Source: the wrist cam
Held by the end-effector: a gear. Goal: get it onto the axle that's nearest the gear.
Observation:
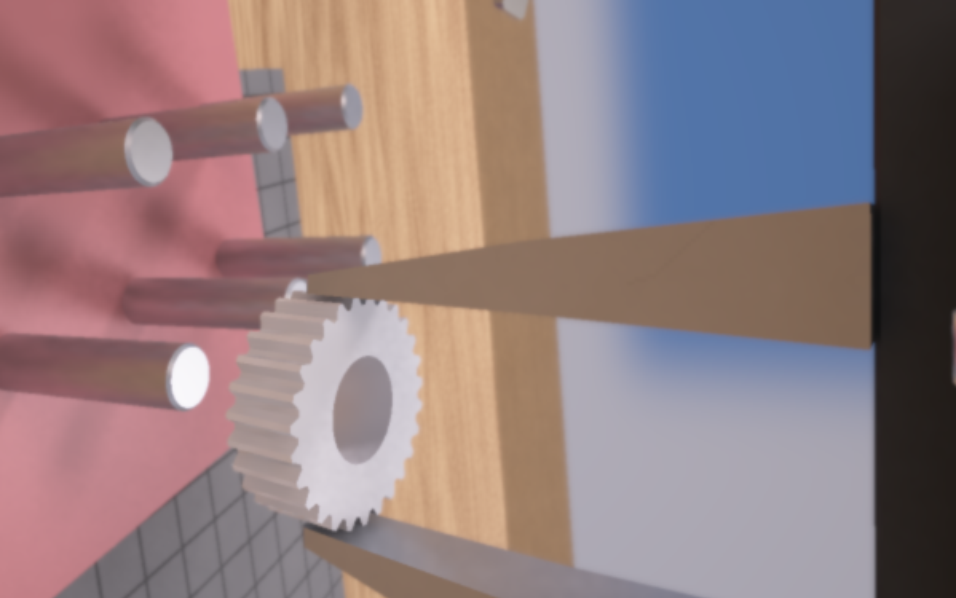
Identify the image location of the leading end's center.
[302, 397]

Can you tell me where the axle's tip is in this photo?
[190, 377]

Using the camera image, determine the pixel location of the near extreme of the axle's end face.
[172, 375]

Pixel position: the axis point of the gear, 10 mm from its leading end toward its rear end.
[362, 409]

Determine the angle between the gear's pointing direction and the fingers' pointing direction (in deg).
0 degrees

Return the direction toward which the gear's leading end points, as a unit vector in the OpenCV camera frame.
[-0.78, 0.00, 0.62]

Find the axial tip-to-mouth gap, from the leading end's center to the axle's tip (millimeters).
24.6 mm

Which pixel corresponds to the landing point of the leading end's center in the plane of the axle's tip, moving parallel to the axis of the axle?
[163, 384]

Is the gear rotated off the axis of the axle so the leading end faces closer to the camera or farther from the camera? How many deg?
farther, 8 degrees

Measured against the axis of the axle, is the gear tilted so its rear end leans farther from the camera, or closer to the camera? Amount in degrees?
closer, 8 degrees

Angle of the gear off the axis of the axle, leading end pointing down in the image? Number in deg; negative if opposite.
-4

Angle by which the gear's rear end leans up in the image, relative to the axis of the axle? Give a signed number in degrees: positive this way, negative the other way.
-4

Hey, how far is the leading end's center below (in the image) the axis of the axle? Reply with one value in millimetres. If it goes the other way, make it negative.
1.5

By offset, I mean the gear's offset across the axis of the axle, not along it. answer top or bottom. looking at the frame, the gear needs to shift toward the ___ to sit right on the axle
top

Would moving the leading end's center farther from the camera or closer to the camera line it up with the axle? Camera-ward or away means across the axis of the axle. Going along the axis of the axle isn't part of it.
farther

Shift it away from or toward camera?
Away
